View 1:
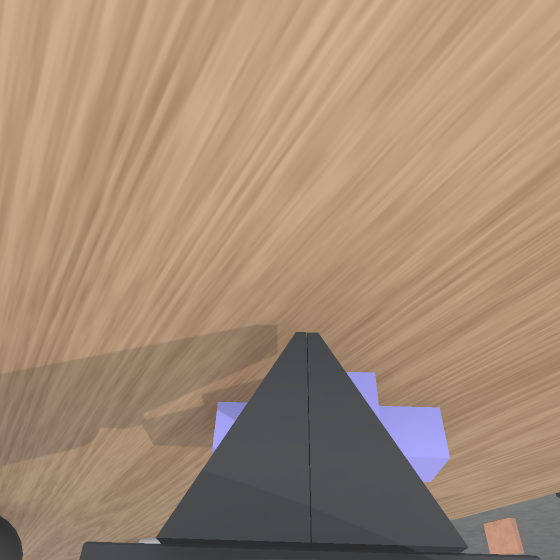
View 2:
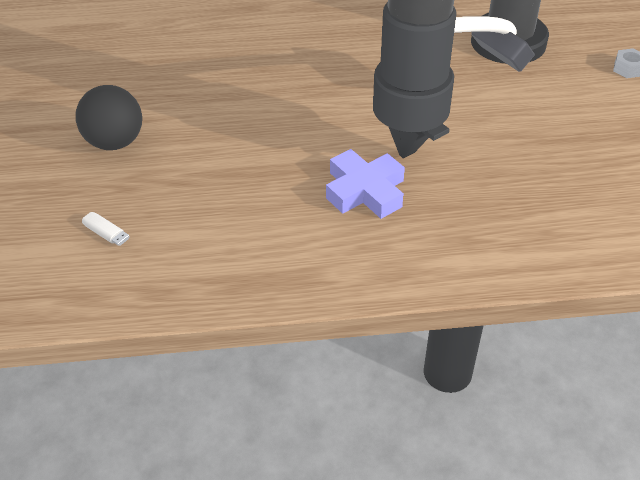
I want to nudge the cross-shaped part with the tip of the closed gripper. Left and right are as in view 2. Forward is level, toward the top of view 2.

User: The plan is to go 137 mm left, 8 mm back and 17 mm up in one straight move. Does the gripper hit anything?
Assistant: Yes.
